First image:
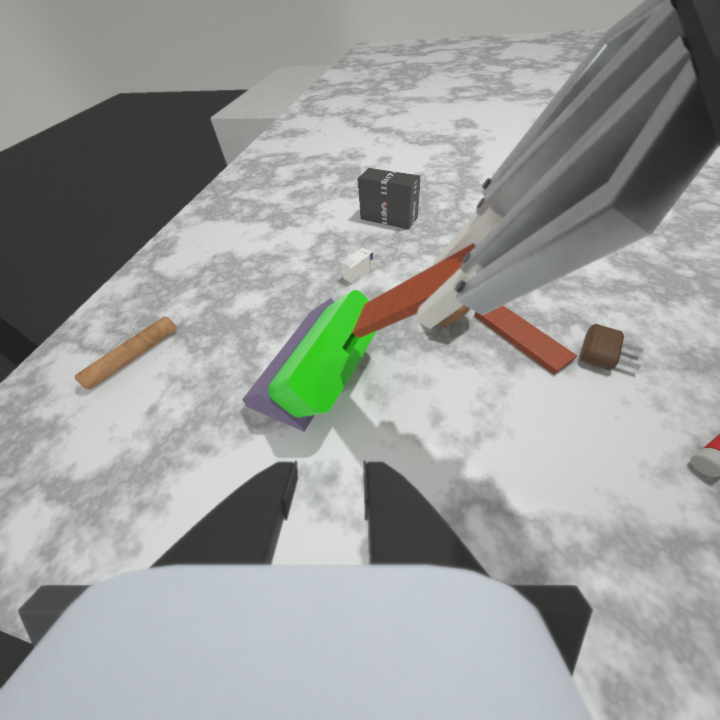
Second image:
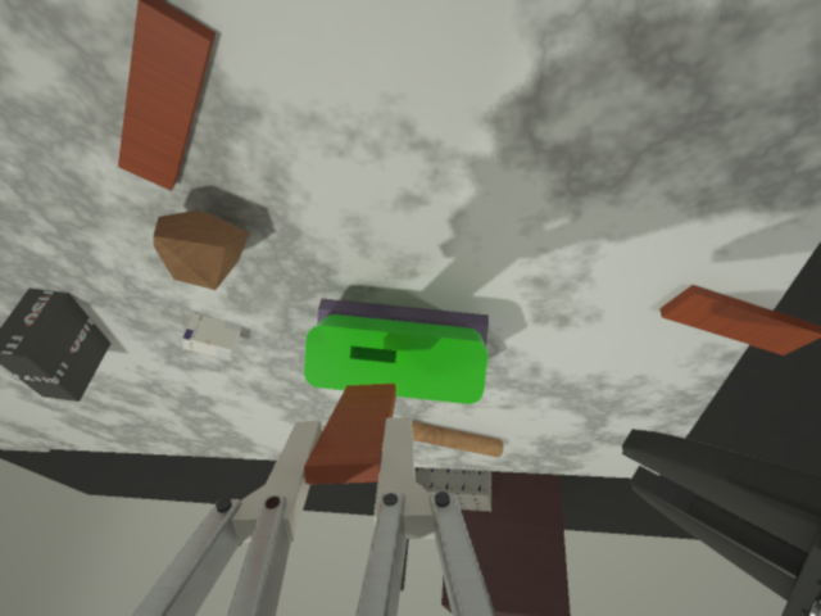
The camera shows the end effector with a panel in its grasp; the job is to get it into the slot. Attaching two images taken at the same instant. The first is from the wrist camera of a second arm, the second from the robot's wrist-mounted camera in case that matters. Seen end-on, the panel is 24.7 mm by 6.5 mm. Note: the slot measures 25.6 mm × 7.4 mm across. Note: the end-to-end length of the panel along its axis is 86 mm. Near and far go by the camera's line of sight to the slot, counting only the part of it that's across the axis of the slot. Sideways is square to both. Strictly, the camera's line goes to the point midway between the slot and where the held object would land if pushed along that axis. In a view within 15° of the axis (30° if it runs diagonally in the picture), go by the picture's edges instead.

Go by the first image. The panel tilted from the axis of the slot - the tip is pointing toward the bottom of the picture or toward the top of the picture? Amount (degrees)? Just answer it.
Up, 1 degree
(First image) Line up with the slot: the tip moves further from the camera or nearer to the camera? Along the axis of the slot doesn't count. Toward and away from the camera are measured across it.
Further
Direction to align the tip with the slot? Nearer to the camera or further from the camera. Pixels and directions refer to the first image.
Further
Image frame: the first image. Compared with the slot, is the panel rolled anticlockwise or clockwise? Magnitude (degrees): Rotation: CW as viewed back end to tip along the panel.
Anticlockwise, 9 degrees
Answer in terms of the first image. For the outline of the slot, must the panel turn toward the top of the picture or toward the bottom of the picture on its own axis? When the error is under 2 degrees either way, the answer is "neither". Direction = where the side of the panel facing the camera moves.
Up
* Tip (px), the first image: [361, 320]
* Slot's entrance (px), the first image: [353, 338]
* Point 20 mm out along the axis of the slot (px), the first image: [370, 331]
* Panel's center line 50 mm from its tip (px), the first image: [415, 294]
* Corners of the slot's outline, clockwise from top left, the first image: [357, 323], [364, 330], [349, 354], [342, 347]
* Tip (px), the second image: [371, 390]
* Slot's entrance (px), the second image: [372, 354]
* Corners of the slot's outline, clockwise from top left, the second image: [350, 345], [396, 350], [395, 363], [349, 358]
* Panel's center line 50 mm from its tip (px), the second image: [357, 429]
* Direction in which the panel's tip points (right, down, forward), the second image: [0.05, -0.14, 0.99]
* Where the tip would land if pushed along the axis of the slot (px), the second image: [377, 375]
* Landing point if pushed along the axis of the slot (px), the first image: [340, 331]
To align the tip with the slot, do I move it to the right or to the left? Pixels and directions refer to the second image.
Left
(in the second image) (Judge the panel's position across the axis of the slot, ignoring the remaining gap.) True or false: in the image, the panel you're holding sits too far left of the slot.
False
